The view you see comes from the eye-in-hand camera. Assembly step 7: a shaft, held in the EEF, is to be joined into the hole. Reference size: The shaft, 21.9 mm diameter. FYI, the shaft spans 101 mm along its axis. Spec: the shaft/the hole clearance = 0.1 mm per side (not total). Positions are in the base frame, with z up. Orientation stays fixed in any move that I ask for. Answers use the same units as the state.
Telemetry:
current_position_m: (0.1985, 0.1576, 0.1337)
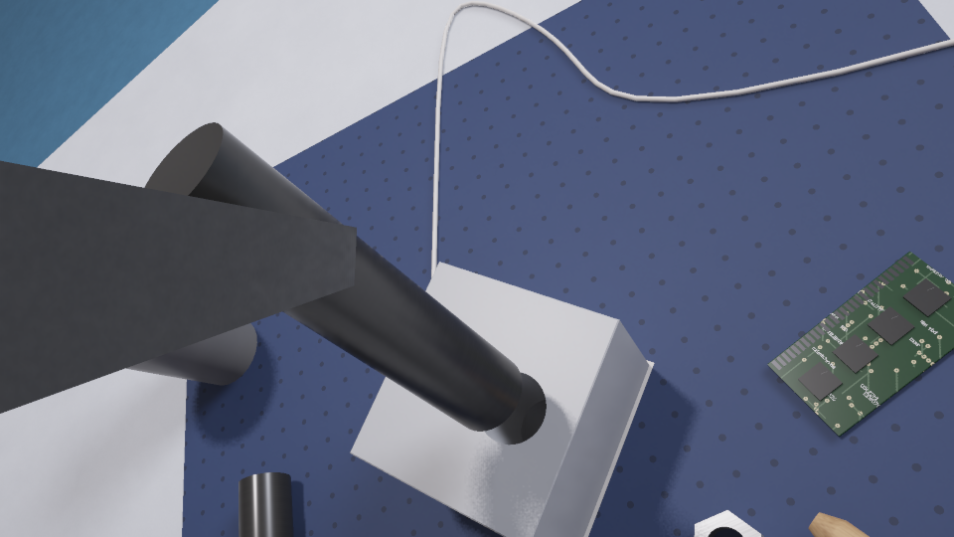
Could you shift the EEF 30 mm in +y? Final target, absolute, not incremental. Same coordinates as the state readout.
(0.1985, 0.1876, 0.1337)
